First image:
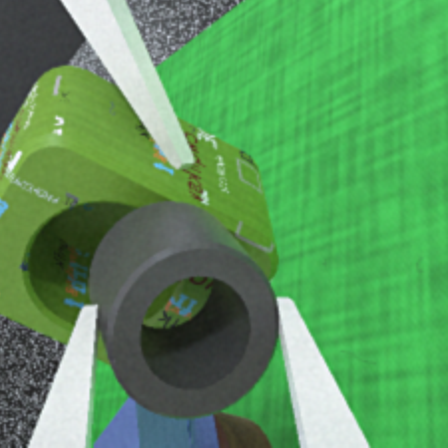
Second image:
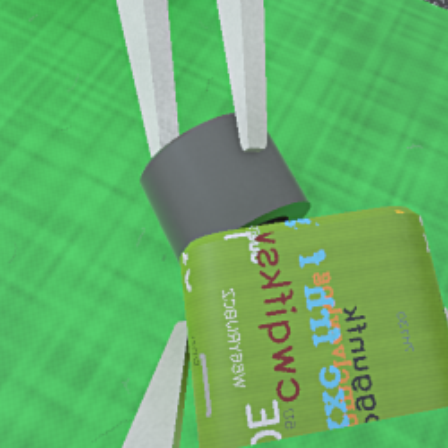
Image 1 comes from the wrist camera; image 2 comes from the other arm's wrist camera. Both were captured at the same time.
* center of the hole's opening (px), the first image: (103, 271)
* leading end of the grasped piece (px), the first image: (165, 278)
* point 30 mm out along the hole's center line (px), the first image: (93, 406)
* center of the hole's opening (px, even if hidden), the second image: (295, 250)
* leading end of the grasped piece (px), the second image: (249, 241)
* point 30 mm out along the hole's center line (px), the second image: (268, 94)
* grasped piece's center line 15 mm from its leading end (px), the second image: (213, 173)
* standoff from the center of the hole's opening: 4.7 mm
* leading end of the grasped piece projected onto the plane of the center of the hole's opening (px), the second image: (253, 266)
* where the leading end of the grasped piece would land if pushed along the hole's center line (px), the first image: (165, 261)

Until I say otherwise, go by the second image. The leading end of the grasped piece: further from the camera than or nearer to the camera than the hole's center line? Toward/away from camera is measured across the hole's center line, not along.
further

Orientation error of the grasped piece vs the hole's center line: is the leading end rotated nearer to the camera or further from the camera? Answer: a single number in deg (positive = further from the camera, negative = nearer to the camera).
0

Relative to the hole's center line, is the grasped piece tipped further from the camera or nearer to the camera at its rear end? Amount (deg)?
0 degrees

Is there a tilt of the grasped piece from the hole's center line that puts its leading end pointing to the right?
yes

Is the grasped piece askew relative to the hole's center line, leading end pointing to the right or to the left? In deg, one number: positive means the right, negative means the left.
+20
